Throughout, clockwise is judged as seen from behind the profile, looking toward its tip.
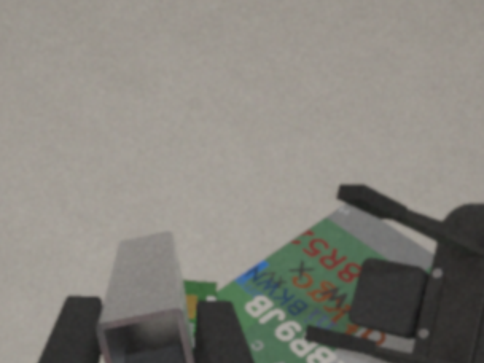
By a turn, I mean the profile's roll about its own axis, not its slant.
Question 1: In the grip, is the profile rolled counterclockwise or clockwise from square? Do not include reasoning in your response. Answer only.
Counterclockwise
